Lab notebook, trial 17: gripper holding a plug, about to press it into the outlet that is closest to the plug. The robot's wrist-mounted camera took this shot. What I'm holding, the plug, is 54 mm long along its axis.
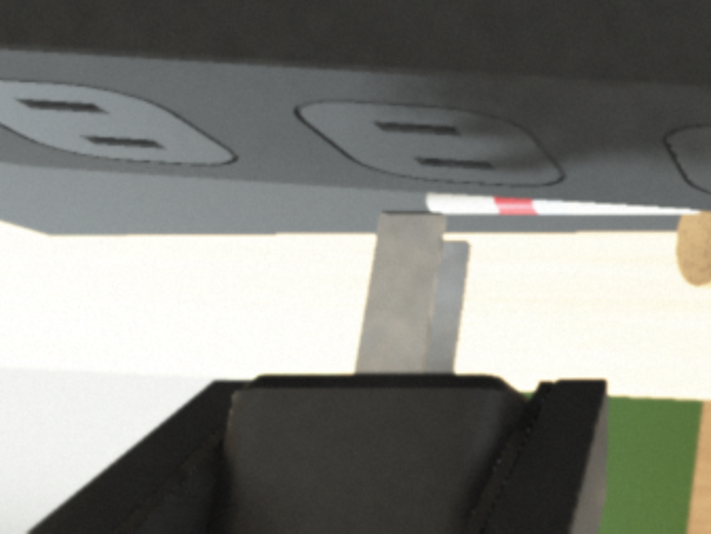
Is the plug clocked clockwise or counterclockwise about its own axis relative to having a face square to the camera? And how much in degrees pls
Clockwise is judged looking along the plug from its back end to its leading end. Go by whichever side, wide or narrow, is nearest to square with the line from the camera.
Counterclockwise, 14°
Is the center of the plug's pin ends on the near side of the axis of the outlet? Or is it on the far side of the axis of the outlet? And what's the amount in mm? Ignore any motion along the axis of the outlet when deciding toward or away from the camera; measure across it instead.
Far side, 7.0 mm
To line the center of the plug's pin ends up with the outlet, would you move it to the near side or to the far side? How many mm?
Near side, 7.0 mm
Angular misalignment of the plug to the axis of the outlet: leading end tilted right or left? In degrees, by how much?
Left, 4°
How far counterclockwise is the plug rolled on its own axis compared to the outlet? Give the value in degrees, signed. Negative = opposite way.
-4
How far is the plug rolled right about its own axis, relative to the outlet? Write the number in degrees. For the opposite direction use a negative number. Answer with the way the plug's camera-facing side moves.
4
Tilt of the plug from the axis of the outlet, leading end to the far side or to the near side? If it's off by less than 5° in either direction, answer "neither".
neither
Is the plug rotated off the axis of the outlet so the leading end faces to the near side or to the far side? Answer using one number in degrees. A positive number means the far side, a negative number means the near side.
1
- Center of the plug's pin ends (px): [428, 226]
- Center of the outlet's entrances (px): [436, 146]
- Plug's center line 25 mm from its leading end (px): [388, 496]
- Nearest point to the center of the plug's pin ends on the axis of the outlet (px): [422, 211]
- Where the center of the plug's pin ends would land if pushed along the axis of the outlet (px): [442, 164]
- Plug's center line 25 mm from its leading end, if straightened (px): [367, 495]
